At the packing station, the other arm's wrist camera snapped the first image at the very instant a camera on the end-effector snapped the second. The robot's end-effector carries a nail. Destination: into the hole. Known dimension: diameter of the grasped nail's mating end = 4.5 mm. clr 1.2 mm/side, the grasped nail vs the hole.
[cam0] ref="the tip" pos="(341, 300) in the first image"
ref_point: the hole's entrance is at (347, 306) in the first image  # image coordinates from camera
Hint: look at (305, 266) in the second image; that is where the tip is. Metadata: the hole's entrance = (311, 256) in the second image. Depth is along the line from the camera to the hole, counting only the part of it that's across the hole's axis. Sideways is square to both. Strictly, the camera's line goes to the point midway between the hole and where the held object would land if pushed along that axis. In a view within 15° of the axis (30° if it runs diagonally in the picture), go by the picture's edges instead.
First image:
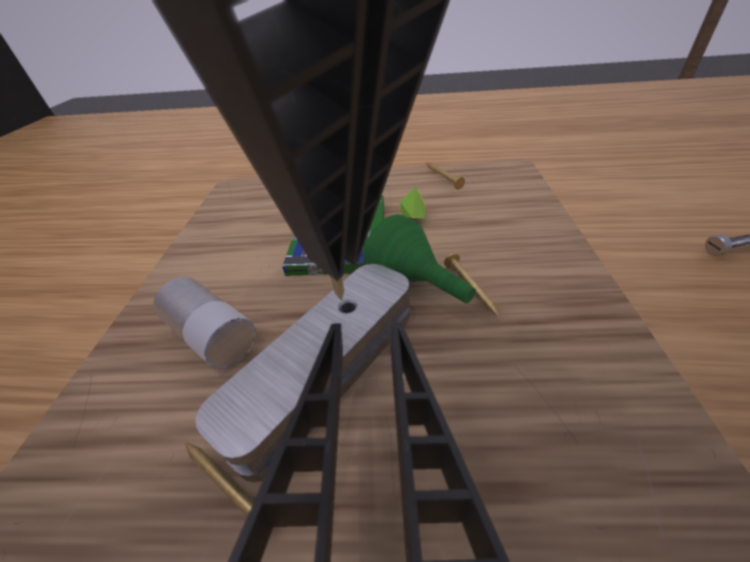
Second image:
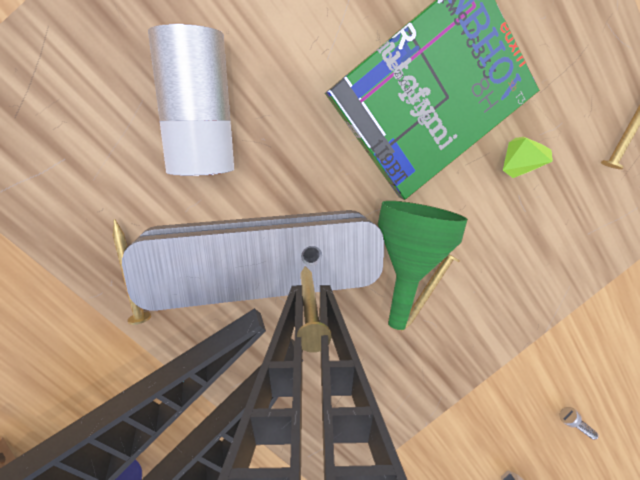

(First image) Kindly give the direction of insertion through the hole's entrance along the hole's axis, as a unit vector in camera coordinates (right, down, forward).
[0.08, 0.74, 0.67]

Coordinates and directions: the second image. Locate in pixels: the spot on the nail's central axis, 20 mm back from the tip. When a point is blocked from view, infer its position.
(308, 291)

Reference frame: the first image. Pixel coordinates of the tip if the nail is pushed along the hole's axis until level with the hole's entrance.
(344, 312)

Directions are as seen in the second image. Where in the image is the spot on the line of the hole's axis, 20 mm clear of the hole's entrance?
(320, 273)

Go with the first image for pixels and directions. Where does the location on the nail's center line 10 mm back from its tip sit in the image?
(338, 285)

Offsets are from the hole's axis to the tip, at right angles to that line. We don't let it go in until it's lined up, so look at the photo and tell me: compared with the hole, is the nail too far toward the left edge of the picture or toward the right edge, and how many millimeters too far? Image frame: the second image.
Toward the left edge, 4 mm

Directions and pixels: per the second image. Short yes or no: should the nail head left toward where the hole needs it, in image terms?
No

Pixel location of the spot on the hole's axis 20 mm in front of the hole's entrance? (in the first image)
(341, 273)

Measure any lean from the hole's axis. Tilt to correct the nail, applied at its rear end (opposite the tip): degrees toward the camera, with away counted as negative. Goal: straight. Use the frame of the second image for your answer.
3°

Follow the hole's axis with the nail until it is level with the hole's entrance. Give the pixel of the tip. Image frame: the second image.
(302, 259)

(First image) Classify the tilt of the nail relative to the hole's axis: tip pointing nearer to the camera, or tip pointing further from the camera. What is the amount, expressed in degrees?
7° further

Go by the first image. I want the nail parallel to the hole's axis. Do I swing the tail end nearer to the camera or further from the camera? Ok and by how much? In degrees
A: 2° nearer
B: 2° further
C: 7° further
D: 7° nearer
C
